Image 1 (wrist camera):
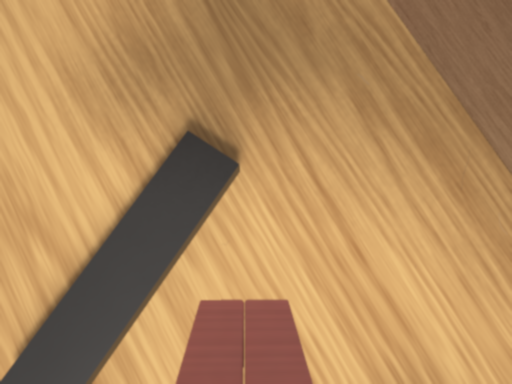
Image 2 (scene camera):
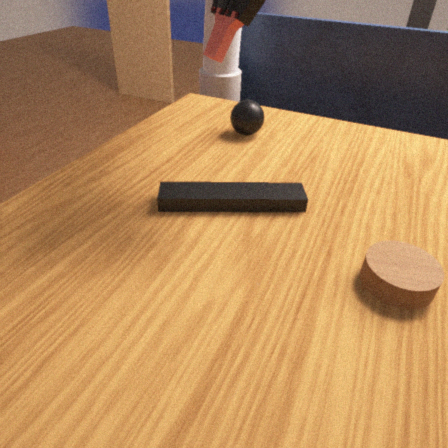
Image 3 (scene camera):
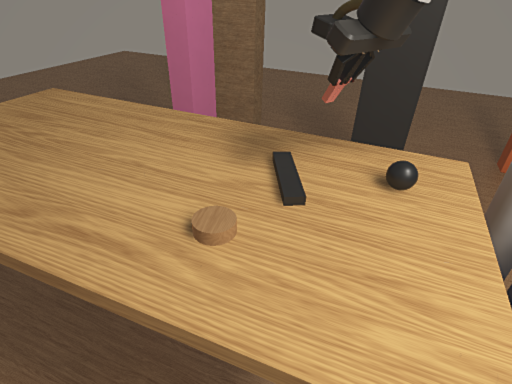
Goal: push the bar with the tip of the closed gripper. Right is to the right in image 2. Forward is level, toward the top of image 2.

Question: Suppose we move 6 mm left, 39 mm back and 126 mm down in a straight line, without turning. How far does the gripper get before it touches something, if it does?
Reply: About 127 mm
